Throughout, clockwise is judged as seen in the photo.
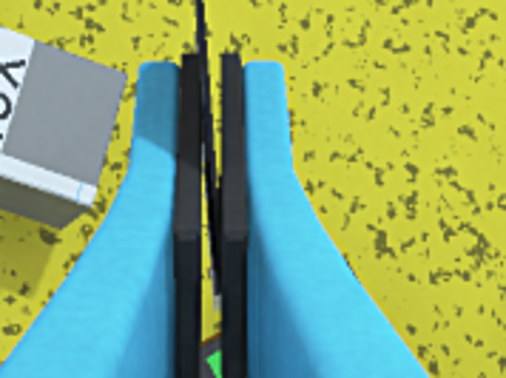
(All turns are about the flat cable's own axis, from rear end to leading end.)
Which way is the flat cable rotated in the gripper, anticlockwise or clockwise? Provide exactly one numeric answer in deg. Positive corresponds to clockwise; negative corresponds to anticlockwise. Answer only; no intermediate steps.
-4.2
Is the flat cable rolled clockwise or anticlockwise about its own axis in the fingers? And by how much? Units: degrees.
4.2° anticlockwise
